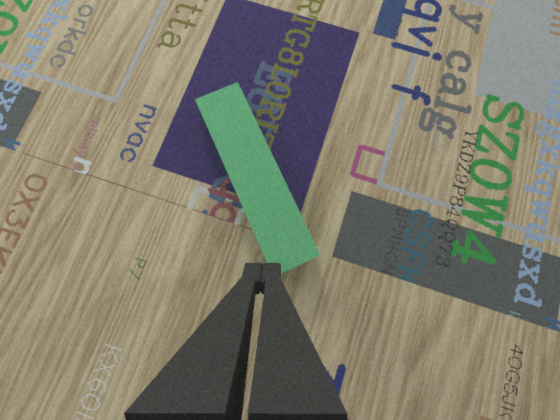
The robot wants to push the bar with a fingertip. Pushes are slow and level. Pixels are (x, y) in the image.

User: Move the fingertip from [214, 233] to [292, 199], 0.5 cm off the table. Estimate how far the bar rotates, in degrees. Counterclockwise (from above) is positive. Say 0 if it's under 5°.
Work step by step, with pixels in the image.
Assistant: In the image, it goes mostly right.
The center of mass is at [255, 177].
The push's line passes below the center of mass.
Pushing right, below the center of mass, turns it counterclockwise.
Answer: 34
